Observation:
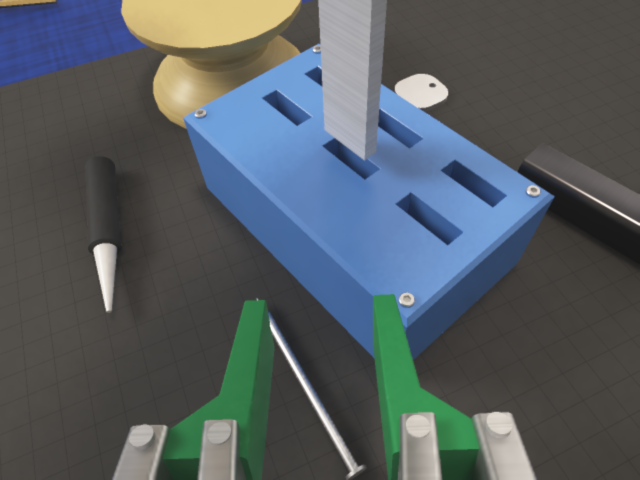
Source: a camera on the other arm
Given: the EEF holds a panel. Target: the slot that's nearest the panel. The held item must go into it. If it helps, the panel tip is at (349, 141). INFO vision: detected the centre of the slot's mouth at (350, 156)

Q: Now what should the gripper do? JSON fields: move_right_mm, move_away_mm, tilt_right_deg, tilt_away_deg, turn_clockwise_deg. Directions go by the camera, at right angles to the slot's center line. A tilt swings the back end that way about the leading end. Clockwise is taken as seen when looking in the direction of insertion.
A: {"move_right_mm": 0.5, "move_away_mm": 0.5, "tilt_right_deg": 0, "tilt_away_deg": 0, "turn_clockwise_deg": 0}
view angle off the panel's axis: 46°
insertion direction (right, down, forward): [0.04, 0.57, 0.82]
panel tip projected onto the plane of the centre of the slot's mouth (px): (349, 157)
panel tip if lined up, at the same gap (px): (351, 140)
